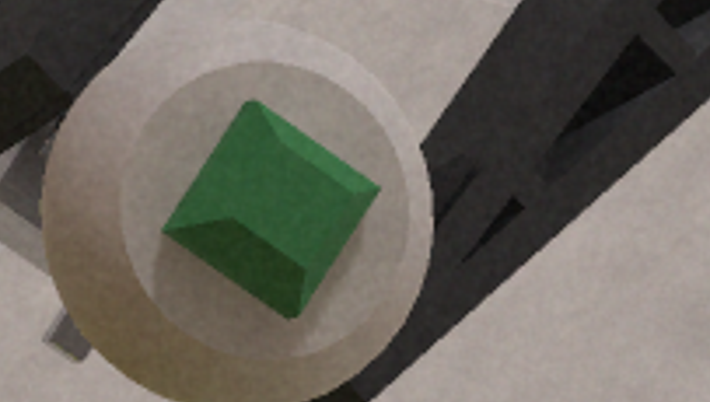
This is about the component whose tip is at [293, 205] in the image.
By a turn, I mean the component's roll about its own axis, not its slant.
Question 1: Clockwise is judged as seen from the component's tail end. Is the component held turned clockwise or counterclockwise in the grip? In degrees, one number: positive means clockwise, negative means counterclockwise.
11
